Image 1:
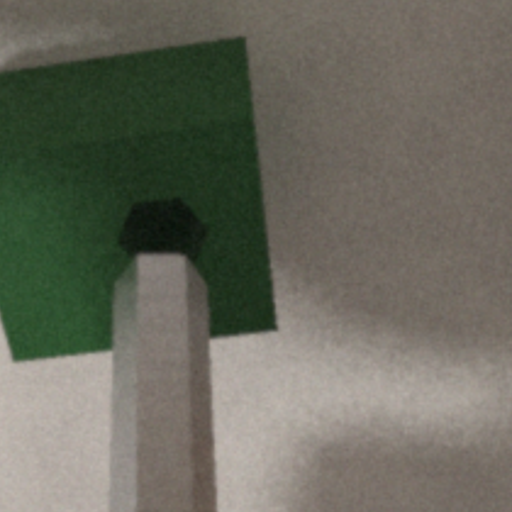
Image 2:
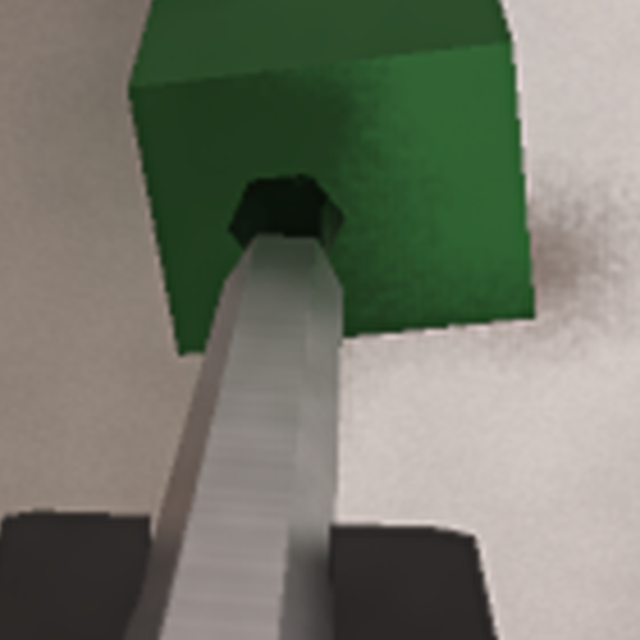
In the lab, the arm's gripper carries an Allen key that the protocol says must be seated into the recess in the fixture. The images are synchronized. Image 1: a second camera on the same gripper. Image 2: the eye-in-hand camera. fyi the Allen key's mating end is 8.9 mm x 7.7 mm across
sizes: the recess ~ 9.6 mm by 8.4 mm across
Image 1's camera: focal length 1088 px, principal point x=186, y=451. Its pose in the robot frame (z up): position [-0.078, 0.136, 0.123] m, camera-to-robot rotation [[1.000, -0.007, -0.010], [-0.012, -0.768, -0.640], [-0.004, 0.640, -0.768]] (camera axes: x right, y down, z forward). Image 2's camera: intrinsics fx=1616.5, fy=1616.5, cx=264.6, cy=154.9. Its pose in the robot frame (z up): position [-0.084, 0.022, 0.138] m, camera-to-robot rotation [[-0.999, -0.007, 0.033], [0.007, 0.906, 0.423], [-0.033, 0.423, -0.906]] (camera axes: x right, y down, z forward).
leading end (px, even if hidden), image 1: x=160, y=281
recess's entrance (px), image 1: x=163, y=237
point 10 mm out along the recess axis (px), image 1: x=160, y=288
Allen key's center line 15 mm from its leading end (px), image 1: x=161, y=401
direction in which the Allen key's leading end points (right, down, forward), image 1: [-0.02, -0.80, 0.60]
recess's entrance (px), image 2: x=286, y=223
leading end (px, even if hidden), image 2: x=284, y=284
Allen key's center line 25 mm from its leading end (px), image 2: x=265, y=404
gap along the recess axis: 9 mm
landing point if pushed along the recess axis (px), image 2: x=286, y=227
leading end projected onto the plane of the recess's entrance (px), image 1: x=162, y=234
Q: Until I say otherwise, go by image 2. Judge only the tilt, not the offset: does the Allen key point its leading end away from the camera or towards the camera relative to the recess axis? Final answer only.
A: away
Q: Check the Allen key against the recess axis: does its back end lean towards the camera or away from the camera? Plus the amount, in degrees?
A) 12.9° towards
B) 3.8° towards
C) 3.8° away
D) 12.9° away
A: A
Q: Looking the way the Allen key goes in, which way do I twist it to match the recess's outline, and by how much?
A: Counterclockwise, 10.5°
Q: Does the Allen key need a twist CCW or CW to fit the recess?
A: It needs a 10.5° twist CCW.
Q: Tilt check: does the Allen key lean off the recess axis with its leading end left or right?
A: right
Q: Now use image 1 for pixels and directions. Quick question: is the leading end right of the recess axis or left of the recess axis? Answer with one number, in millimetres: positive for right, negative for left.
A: 0
